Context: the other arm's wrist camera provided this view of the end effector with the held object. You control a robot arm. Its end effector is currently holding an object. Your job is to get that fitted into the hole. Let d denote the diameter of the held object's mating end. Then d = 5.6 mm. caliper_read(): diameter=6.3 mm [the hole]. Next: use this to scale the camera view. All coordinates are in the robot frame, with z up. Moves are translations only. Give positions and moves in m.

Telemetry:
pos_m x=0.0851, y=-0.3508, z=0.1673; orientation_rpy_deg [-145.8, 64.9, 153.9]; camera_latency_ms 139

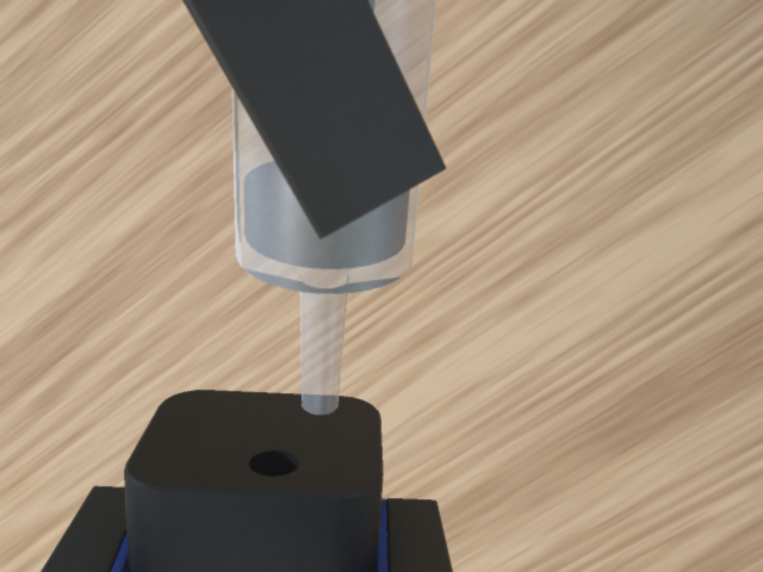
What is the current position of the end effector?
x=0.0851, y=-0.3508, z=0.1673
